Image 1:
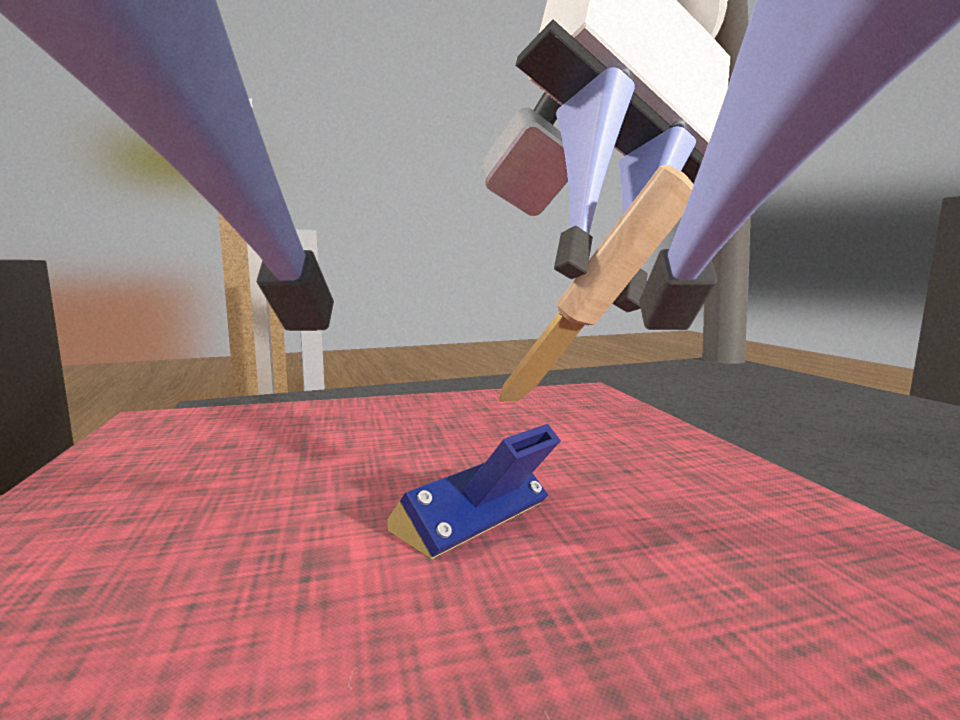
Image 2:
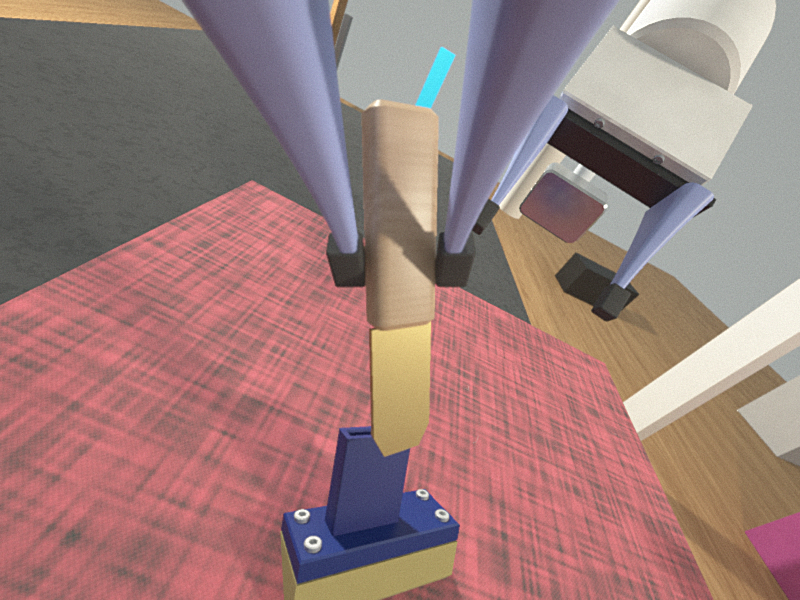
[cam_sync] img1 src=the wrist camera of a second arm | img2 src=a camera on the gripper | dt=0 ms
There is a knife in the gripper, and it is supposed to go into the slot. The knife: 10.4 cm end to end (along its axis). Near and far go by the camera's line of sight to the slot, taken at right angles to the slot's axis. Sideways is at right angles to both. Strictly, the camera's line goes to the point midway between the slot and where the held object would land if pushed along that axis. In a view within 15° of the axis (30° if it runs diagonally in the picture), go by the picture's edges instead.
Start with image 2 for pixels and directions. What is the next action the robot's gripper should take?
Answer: Tilt the knife's back end 8.8° to the right and 11.2° further from the camera, pivoting on its tip. Shift the knife 9.6 mm to the left and 16.5 mm further from the camera. Then push it straight in.

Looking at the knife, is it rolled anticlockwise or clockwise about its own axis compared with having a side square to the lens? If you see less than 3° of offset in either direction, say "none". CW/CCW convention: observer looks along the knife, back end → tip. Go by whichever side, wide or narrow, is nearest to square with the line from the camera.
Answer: Anticlockwise

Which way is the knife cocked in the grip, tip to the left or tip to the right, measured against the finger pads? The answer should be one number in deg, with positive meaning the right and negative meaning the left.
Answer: 0.0

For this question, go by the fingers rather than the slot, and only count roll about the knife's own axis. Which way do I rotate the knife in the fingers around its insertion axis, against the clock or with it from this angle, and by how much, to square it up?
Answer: With the clock, 28.4°

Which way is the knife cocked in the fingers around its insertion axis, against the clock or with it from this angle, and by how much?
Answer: Against the clock, 28.4°
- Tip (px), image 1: [508, 400]
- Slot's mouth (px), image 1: [533, 440]
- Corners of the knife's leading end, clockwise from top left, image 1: [498, 399], [516, 399], [517, 401], [500, 401]
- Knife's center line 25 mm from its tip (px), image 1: [544, 354]
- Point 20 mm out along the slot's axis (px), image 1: [559, 408]
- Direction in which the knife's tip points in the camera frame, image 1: [-0.55, 0.75, 0.36]
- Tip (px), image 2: [401, 449]
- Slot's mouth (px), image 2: [376, 431]
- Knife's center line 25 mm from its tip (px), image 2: [401, 380]
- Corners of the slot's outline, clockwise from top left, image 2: [348, 430], [399, 427], [403, 431], [352, 435]
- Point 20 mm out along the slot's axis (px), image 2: [385, 379]
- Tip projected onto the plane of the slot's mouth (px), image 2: [400, 455]
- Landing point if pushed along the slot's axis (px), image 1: [506, 403]

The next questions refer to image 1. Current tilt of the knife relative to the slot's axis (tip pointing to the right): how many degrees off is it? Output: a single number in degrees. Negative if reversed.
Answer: -0.8

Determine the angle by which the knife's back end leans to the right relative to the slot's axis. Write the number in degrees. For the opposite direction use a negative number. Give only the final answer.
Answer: 0.8
